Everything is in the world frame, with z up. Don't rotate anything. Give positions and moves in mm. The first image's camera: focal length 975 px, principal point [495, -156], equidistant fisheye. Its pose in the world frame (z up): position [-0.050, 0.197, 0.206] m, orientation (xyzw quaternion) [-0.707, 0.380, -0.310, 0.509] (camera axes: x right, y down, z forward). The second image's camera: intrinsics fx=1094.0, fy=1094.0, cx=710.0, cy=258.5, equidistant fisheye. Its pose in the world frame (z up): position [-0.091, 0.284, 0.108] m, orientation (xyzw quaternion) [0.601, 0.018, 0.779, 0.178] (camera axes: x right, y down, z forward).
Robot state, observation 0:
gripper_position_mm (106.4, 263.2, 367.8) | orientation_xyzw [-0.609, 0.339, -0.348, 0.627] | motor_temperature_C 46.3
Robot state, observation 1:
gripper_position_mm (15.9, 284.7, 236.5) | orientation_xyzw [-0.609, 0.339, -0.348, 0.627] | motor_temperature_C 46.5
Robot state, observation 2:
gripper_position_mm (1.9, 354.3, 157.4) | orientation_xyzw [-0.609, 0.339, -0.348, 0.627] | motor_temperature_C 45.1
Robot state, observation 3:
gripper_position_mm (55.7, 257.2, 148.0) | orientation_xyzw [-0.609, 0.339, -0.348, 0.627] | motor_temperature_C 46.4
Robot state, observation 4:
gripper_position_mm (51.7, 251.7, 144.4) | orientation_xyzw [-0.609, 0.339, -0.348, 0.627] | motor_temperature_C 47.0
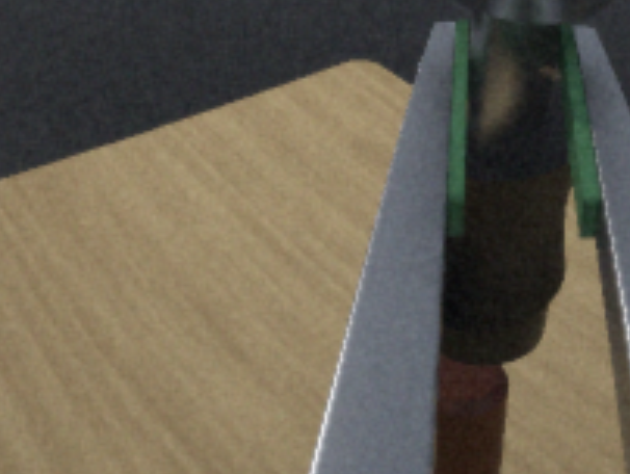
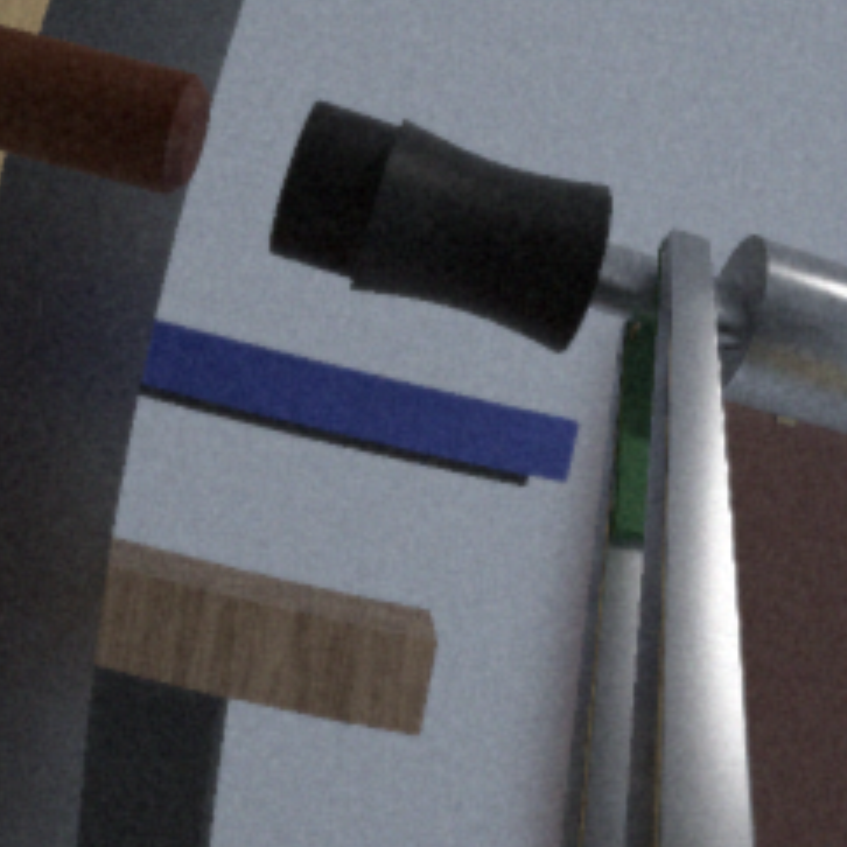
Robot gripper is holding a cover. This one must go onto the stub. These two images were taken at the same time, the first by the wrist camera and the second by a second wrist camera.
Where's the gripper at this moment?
(51.7, 251.7, 144.4)

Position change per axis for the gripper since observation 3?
(-4.0, -5.5, -3.6)

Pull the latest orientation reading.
[-0.609, 0.339, -0.348, 0.627]

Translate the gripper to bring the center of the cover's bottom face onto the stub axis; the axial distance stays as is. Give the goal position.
(50.2, 253.6, 144.4)

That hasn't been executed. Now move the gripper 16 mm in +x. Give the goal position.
(67.7, 251.7, 144.4)
